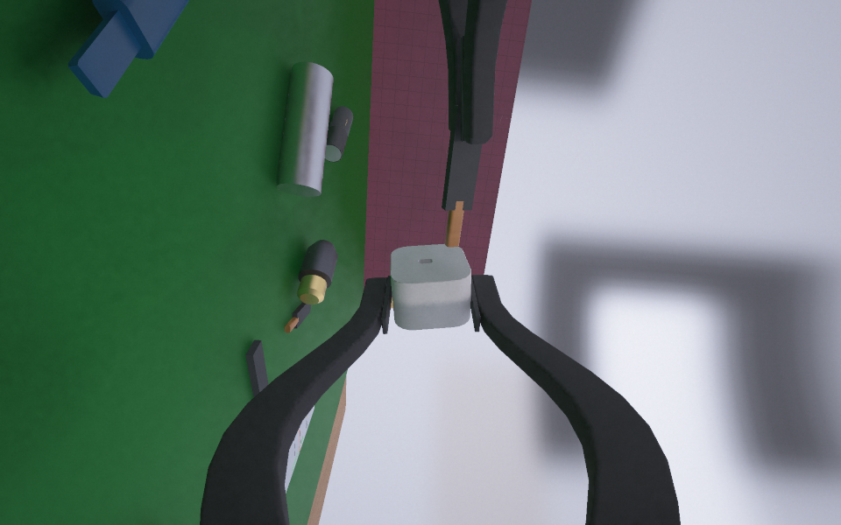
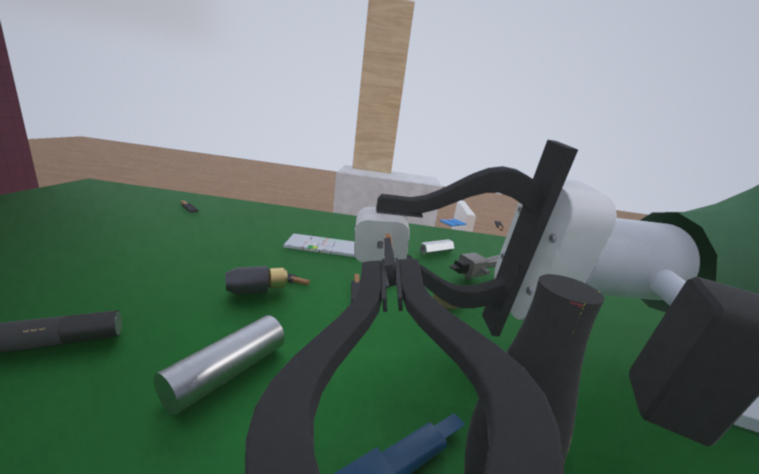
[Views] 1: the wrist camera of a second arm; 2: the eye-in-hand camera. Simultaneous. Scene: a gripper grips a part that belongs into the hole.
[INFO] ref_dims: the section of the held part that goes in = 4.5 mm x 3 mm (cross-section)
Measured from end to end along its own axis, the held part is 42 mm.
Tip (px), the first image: (451, 245)
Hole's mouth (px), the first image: (425, 261)
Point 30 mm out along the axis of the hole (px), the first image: (422, 174)
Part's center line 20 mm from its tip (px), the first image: (460, 185)
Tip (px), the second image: (388, 237)
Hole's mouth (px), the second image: (380, 245)
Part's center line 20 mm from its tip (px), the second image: (389, 252)
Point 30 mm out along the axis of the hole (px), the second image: (380, 277)
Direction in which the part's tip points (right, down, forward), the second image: [0.00, -0.35, 0.94]
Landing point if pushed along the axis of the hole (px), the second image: (388, 231)
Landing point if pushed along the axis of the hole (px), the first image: (451, 264)
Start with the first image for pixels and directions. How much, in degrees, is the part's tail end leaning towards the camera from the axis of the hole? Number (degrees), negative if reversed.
-1.3
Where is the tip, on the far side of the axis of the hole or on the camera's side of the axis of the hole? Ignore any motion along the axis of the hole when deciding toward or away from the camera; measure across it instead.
Camera's side
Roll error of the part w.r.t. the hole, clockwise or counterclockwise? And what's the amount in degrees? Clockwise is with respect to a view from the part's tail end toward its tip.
Can't tell exactly from this view: probably between 4.0° counterclockwise and 32.0° counterclockwise. I'd look again from closer, or from another side.
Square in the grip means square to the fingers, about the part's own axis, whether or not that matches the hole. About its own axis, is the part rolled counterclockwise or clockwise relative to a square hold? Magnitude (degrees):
Can't tell exactly from this view: probably between 9.0° clockwise and 20.0° counterclockwise. A closer look or another angle would help.
